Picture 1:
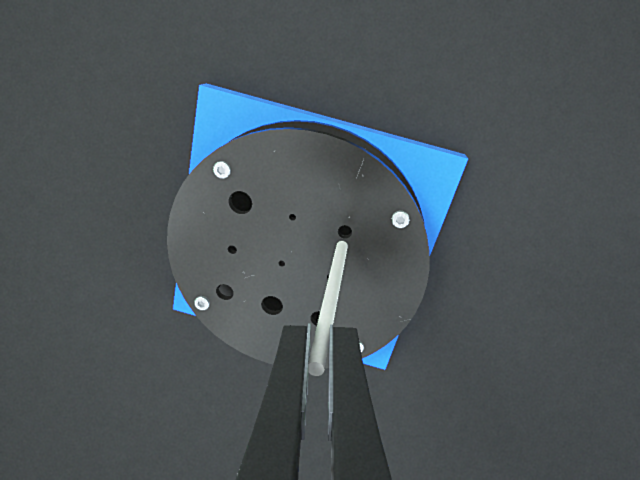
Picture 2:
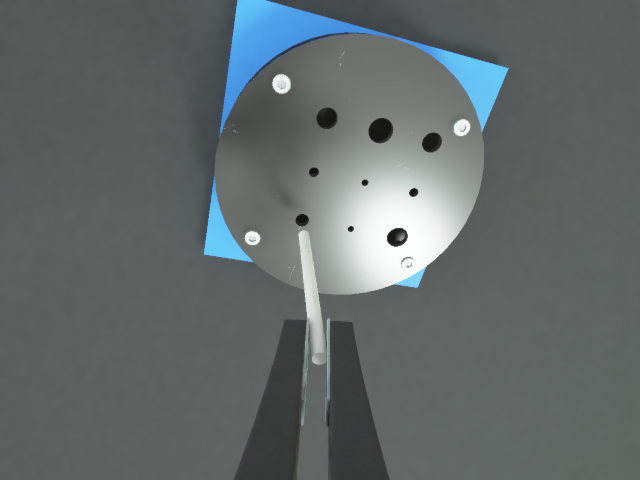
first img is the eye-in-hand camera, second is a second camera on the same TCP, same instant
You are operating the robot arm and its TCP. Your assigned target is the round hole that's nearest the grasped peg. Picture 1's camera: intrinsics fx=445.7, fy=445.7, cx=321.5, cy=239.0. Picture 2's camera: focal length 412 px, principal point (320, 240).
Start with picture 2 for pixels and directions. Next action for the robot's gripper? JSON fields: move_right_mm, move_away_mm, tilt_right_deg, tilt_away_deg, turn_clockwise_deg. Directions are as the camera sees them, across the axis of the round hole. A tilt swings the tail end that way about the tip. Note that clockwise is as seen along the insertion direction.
{"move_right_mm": 0.1, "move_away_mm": 0.0, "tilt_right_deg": 0, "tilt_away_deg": 0, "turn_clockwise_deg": 0}
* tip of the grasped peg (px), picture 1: (342, 246)
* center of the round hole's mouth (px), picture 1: (344, 231)
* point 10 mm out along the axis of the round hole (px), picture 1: (342, 241)
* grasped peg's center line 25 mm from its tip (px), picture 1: (335, 277)
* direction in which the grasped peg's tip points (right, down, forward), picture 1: [0.13, -0.41, 0.90]
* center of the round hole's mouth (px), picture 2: (302, 220)
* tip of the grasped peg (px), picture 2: (303, 235)
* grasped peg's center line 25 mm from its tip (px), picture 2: (308, 267)
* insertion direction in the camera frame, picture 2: [-0.09, -0.47, 0.88]
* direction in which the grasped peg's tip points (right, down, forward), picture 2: [-0.09, -0.47, 0.88]
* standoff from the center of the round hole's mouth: 14.0 mm
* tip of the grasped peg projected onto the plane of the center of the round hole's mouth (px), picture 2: (301, 220)
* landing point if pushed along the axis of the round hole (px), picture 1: (345, 231)
